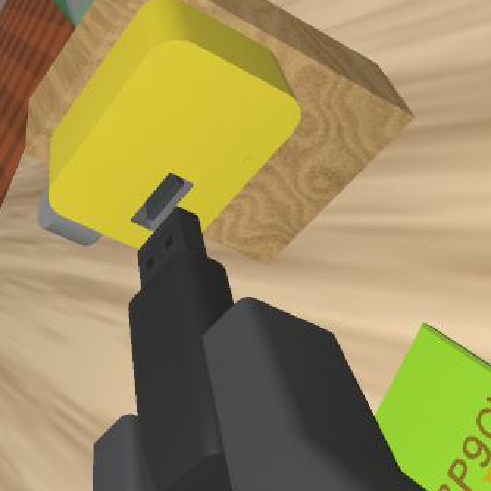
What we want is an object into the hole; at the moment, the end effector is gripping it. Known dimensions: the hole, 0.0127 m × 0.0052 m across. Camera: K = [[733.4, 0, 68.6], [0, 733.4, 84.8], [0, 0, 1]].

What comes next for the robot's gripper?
It's lined up and straight, so push it straight in.

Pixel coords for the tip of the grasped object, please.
[167, 233]

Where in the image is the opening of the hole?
[161, 202]

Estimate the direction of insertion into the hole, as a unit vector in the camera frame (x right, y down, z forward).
[0.00, -0.52, 0.85]

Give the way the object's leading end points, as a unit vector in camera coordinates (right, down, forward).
[0.00, -0.53, 0.85]

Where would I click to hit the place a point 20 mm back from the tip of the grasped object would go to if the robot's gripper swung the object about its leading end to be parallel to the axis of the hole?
[183, 330]
